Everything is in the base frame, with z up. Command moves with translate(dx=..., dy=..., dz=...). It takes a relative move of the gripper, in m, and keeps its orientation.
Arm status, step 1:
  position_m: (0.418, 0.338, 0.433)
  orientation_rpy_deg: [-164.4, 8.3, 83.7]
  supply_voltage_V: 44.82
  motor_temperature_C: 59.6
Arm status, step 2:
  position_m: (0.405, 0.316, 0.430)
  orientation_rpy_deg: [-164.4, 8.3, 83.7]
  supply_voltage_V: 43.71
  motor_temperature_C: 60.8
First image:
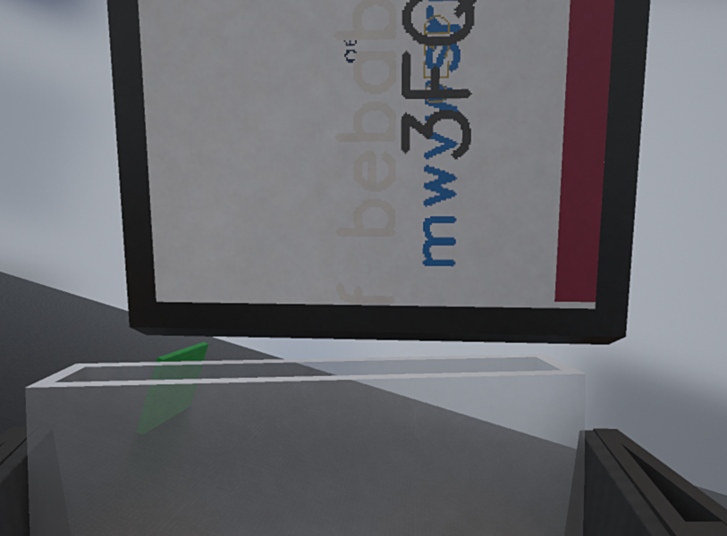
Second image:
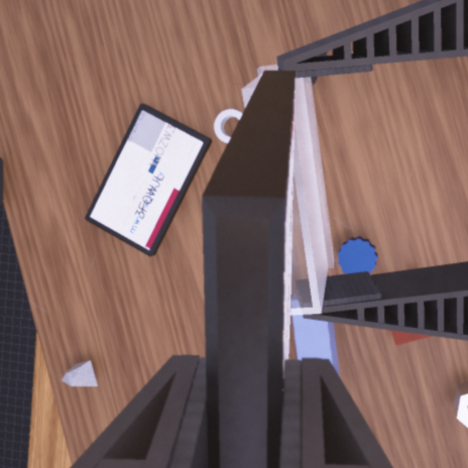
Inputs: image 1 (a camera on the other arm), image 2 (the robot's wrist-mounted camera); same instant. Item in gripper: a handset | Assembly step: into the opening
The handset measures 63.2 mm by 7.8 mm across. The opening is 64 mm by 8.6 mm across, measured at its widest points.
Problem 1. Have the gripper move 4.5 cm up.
translate(dx=0.000, dy=0.000, dz=0.045)
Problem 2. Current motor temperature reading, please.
60.8 C
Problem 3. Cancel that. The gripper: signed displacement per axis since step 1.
(-0.013, -0.022, -0.003)
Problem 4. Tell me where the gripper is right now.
(0.405, 0.316, 0.430)
